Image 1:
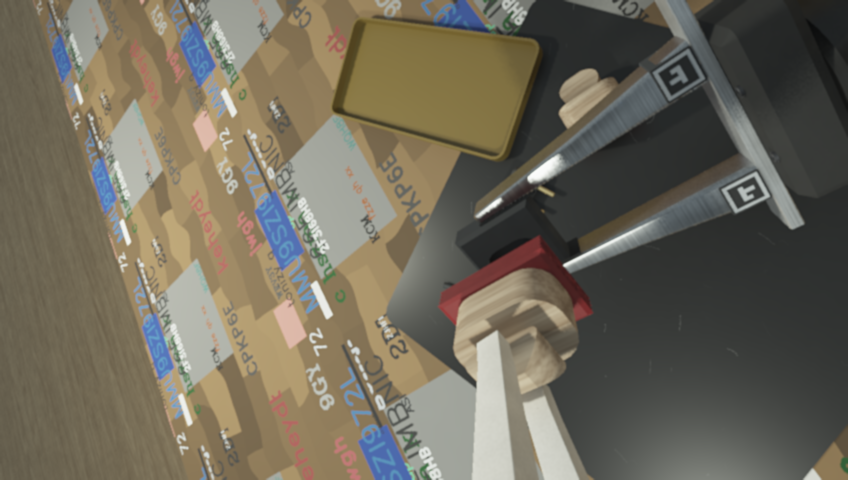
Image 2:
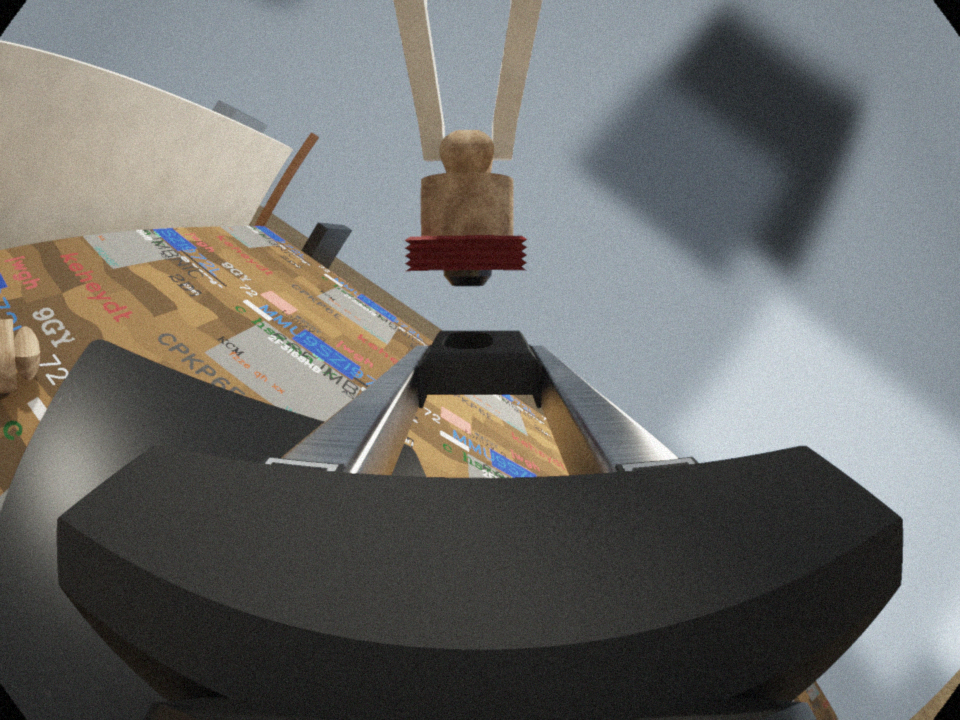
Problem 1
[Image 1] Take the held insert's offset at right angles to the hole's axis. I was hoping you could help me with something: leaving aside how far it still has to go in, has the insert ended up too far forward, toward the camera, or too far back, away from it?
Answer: back
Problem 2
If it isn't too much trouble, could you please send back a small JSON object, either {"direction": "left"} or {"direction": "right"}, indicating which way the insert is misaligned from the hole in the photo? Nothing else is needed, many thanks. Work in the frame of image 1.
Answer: {"direction": "left"}
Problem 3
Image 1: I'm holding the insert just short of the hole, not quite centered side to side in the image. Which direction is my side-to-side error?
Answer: Leftward.
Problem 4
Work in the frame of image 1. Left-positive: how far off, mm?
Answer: 2.1 mm
